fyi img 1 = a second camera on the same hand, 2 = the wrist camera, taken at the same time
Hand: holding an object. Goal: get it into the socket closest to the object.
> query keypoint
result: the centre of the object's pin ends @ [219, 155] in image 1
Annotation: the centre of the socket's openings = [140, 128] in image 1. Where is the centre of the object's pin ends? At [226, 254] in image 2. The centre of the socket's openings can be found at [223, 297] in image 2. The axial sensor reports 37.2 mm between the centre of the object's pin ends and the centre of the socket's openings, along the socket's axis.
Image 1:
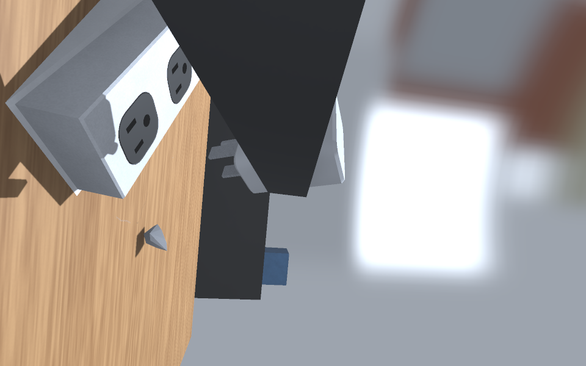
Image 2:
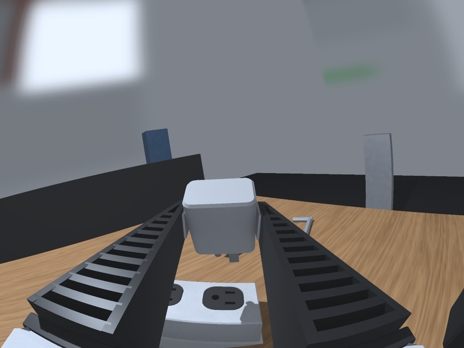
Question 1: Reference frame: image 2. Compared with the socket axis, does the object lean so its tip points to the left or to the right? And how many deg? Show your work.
Tip at [226, 254]
50 mm back along its center line: [220, 199]
If it were straight, that would be at [227, 183]
The difference has a component of 6.7 px to the left
At about 1.74 px/mm, that's 6.7 / 1.74 = 3.9 mm
Its rear end leans asin(3.9 / 50) = 4° that way, so its tip points to the right
Answer: Right, 4°
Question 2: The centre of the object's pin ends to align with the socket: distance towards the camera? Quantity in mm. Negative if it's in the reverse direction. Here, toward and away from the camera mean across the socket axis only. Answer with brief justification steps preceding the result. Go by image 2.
Image 2: tip at [226, 254], socket at [223, 297]
Image 1: tip at [219, 155], socket at [140, 128]
Let g be the gap along the axis, d the offset away from image 2's camera, and s the offset to the right in image 2
s ≈ 2.3 mm
In image 2 it looks 30.2 mm out along the axis: 0.75 g + 0.66 d - 0.01 s = 30.2
In image 1 it looks 3.9 mm across the axis (down is positive): 0.65 d + 0.76 s = 3.9
Solving: g = 37.4 mm, d = 3.3 mm
Answer: 3.3
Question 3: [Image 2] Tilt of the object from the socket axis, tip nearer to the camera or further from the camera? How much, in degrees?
Further, 26°
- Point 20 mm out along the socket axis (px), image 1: [184, 138]
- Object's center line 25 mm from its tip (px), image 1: [269, 147]
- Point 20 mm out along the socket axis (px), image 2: [223, 276]
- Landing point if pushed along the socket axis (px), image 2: [226, 294]
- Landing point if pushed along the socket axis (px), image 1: [140, 137]
